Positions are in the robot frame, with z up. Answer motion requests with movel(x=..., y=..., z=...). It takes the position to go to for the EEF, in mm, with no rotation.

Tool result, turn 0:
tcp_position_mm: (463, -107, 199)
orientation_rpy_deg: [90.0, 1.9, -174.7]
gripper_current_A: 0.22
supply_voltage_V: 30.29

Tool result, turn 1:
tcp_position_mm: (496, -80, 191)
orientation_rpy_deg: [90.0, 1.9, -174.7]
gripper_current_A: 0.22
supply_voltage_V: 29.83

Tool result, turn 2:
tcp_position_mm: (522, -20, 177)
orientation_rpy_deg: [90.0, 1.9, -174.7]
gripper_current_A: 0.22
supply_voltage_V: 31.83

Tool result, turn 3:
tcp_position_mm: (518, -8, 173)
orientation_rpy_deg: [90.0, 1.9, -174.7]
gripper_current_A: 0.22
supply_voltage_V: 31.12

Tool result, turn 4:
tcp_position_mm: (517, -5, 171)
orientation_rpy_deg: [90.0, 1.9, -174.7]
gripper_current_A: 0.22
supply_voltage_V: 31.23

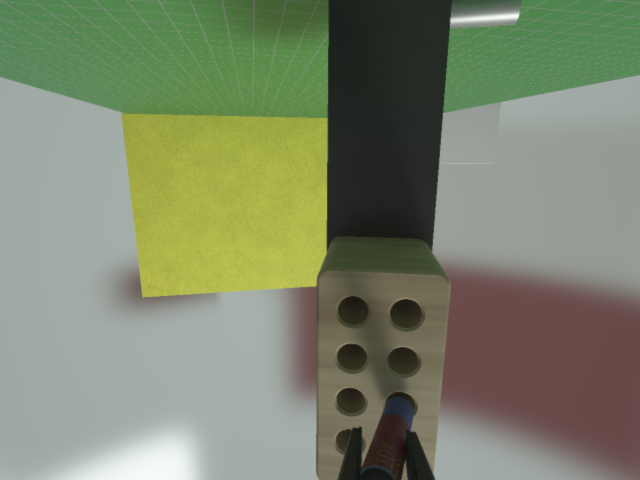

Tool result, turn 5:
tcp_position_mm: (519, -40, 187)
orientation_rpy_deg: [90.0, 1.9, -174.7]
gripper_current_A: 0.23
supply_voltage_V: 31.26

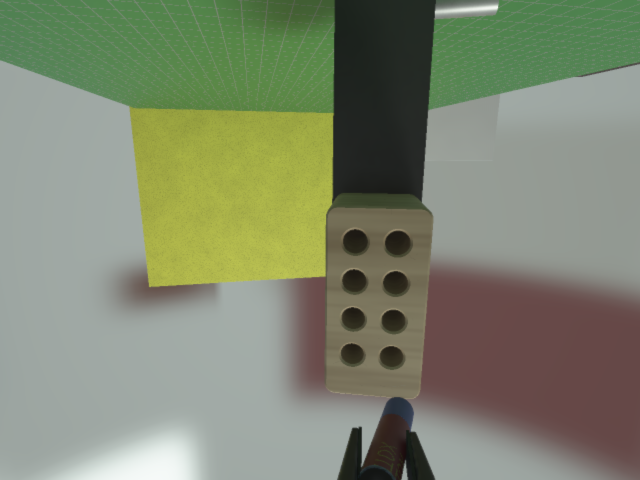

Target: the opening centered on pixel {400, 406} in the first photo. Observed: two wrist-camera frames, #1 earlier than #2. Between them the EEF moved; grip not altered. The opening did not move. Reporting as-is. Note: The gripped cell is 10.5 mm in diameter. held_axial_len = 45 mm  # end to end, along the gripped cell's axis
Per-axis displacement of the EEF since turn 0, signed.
(56, 67, -12)
